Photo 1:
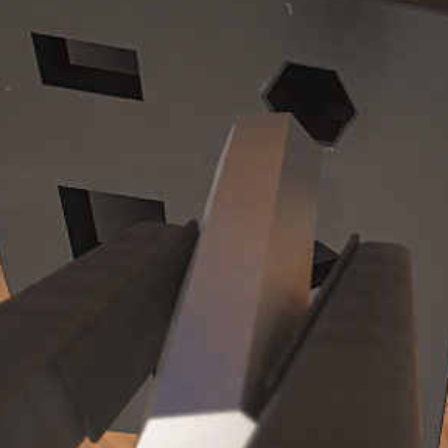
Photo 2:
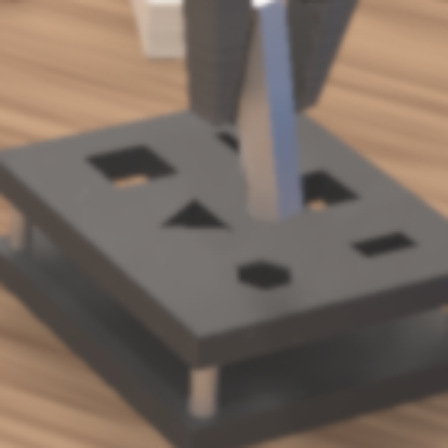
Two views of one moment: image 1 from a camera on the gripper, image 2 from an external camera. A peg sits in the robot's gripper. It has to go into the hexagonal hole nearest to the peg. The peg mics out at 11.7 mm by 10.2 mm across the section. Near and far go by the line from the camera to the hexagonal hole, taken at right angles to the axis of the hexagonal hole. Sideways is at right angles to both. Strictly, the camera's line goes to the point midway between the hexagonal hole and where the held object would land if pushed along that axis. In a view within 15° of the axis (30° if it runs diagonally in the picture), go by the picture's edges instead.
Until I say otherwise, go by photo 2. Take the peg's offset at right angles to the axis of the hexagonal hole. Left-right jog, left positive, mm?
1.0 mm

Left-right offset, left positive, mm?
-1.0 mm

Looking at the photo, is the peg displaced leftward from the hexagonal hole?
No

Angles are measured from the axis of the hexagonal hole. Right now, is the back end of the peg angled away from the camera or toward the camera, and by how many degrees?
Toward the camera, 4.6 degrees

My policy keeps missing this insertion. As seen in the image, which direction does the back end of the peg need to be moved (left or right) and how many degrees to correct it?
Right, 8.4 degrees

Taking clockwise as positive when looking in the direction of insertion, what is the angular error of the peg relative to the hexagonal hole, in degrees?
-8.3°

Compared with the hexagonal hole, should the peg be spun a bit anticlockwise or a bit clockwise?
clockwise
